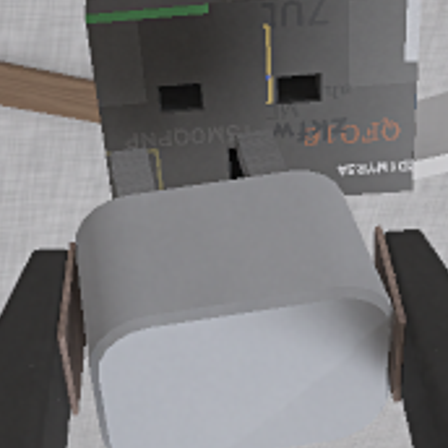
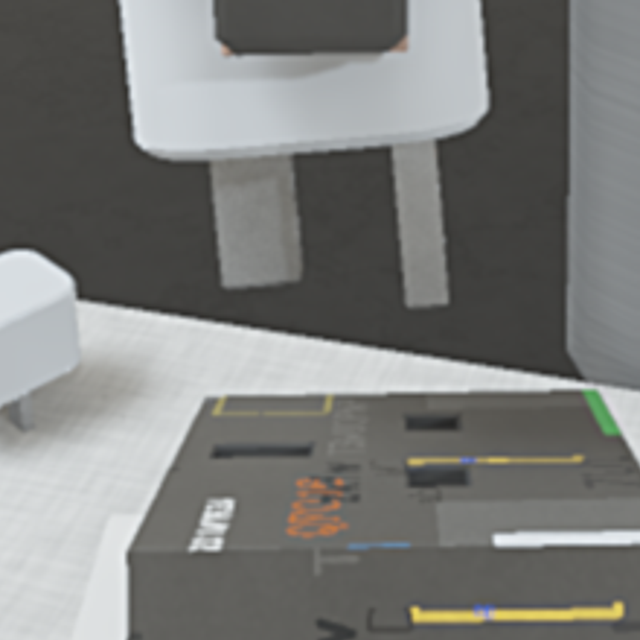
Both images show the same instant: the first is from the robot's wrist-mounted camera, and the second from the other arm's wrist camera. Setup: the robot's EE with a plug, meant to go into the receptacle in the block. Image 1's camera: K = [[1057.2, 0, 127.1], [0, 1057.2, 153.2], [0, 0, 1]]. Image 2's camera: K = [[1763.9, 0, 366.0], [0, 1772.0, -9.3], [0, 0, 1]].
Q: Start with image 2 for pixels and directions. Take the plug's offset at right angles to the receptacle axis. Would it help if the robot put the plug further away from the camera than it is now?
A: No
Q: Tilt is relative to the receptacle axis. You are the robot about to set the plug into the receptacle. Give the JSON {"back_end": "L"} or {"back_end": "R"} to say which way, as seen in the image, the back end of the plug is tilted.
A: {"back_end": "L"}
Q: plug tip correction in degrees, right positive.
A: -4
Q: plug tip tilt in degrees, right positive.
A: 4
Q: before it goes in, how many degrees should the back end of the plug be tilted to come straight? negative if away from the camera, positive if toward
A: -8°
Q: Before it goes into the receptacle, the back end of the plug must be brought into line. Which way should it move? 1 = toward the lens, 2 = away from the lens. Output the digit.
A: 2
